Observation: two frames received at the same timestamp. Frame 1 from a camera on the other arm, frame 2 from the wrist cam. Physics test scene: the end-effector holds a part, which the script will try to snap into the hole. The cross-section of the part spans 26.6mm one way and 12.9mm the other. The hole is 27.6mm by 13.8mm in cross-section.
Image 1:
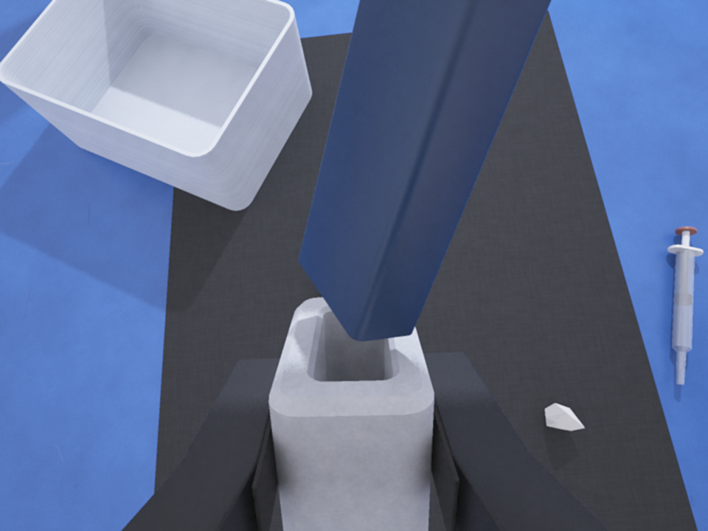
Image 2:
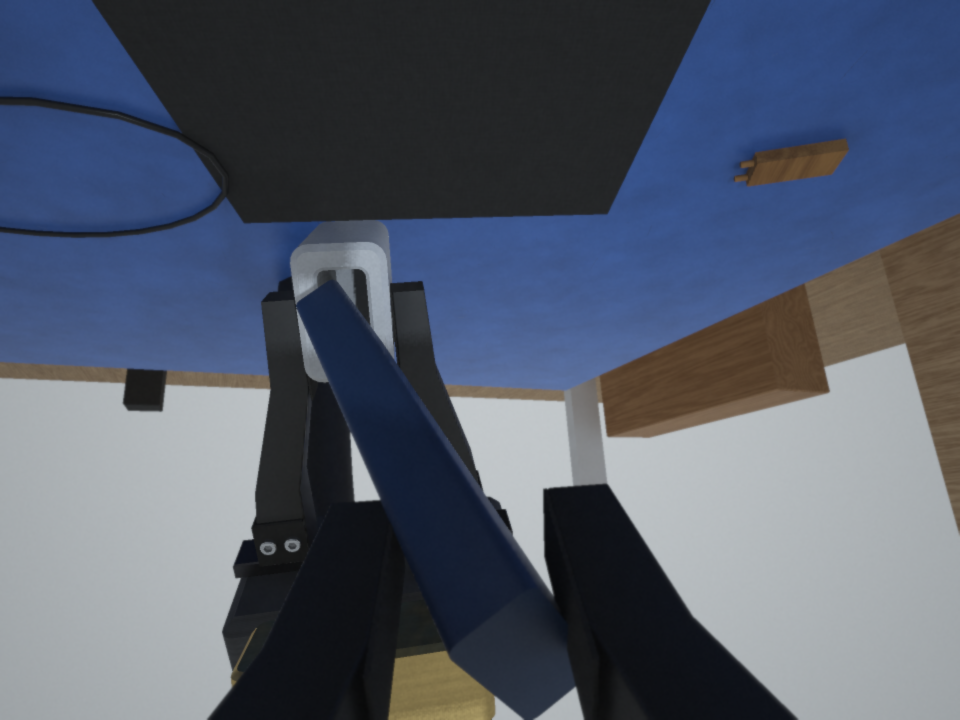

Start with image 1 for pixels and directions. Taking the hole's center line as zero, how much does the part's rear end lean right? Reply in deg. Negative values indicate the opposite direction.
17
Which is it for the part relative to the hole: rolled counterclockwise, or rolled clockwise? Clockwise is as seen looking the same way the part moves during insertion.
counterclockwise
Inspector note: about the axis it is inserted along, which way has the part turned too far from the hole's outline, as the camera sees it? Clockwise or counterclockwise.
counterclockwise
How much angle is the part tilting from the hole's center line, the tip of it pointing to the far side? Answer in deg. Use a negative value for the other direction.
9
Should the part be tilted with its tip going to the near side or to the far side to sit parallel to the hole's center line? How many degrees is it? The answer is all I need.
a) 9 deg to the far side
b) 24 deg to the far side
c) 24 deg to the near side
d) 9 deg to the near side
d
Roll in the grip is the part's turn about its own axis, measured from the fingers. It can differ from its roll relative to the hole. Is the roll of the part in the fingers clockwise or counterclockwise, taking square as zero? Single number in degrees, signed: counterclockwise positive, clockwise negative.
25
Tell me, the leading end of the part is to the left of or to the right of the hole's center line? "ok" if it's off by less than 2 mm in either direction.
ok
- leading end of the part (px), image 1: (351, 292)
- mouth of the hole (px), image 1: (353, 336)
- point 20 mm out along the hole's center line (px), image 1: (350, 238)
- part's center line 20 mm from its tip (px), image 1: (382, 194)
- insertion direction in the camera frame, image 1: [0.03, 0.94, 0.34]
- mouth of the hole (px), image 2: (345, 317)
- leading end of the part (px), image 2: (342, 327)
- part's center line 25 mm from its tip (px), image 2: (365, 368)
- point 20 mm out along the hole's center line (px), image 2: (339, 338)
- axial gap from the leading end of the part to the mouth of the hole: 9.4 mm
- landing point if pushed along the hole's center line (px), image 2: (344, 317)
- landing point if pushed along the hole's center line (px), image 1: (352, 336)
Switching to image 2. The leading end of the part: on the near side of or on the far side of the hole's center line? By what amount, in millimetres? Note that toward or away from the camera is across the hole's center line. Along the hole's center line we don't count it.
0.2 mm to the far side
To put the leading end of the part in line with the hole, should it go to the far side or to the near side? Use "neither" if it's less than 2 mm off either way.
neither
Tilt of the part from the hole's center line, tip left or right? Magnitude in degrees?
19 deg left
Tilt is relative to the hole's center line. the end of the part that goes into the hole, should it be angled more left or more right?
right
